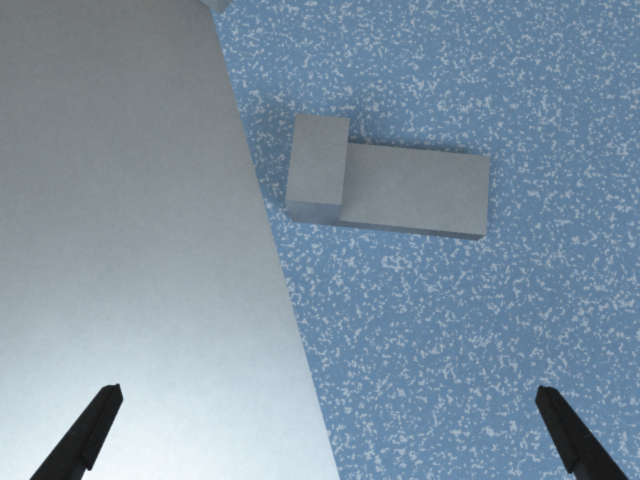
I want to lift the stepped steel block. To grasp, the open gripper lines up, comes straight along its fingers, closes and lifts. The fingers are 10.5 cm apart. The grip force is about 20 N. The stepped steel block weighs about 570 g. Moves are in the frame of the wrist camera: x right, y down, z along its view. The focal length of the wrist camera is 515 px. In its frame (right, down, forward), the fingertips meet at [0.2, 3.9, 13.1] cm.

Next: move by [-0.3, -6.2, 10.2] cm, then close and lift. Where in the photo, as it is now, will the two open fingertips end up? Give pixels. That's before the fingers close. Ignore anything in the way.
[202, 187] and [434, 187]

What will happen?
It's held firmly, and lifts cleanly.

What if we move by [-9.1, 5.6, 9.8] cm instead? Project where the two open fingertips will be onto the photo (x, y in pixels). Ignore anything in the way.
[2, 451] and [237, 452]

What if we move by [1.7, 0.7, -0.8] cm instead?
[178, 431] and [621, 434]
